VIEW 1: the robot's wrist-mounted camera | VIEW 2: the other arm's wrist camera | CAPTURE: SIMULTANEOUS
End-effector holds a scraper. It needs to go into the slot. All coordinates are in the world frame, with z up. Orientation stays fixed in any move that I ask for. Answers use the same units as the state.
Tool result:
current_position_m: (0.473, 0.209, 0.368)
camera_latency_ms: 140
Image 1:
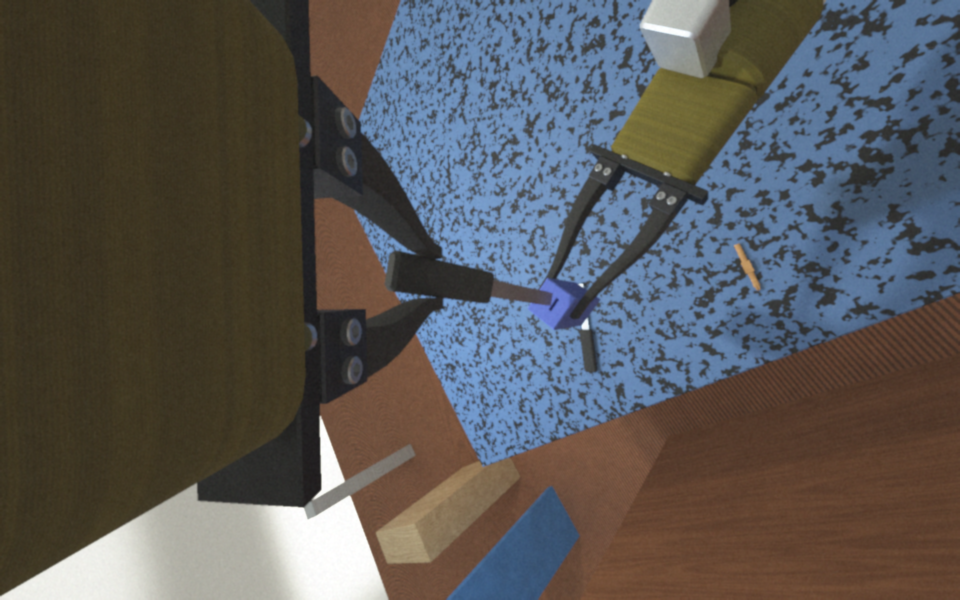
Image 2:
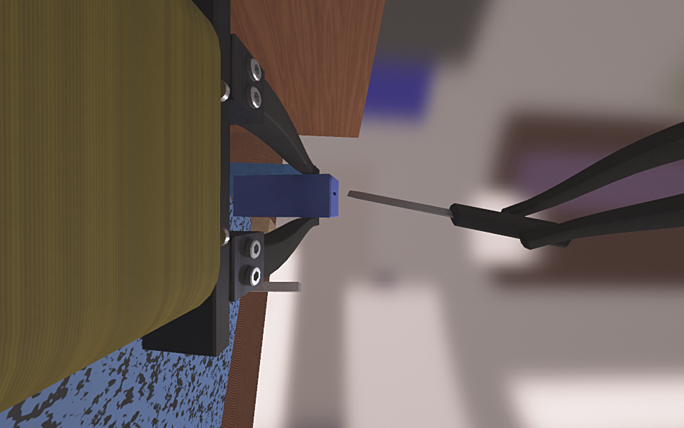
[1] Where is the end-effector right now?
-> (0.473, 0.209, 0.368)
